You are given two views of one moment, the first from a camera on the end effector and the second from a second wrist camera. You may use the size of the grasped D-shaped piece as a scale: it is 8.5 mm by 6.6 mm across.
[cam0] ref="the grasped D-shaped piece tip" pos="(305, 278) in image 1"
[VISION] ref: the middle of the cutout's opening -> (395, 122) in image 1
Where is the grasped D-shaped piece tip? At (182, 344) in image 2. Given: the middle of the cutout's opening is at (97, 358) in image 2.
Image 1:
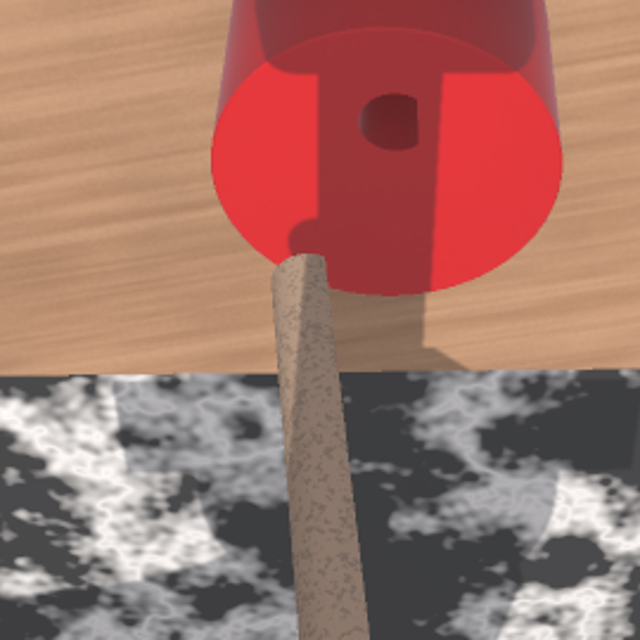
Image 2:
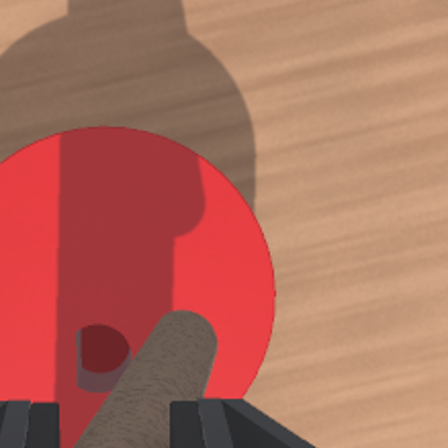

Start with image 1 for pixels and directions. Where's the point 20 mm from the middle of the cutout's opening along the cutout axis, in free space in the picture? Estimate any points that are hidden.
(393, 224)
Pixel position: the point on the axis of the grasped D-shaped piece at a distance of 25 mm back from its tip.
(321, 427)
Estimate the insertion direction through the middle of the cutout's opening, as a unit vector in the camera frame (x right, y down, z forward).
[-0.04, -0.69, 0.72]
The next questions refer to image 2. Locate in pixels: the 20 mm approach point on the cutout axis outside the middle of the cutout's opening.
(95, 375)
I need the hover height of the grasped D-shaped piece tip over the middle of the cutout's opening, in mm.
25
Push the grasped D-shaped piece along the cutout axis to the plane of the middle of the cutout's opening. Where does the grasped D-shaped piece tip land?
(173, 327)
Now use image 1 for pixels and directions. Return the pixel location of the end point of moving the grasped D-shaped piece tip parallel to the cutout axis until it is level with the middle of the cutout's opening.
(315, 147)
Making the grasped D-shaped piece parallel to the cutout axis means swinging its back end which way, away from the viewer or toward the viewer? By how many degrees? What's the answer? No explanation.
3 degrees away
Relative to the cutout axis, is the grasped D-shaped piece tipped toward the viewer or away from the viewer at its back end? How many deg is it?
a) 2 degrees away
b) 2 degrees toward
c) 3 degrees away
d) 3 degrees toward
d
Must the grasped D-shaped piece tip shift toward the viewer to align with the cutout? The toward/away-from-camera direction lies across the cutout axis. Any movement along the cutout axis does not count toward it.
Yes
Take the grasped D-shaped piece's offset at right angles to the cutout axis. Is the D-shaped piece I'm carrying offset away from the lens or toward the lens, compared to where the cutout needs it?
It's offset away from the lens.
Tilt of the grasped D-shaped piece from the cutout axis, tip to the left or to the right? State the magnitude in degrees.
7 degrees left
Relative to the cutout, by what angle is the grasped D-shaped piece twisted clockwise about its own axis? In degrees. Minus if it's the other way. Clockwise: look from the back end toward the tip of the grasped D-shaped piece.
+1
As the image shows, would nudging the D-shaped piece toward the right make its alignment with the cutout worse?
No
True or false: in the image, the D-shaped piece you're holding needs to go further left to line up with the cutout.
False
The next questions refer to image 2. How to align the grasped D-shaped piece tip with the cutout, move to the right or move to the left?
Left
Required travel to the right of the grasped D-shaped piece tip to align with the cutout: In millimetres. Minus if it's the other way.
-11
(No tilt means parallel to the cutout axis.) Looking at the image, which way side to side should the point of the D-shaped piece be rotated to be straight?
Left
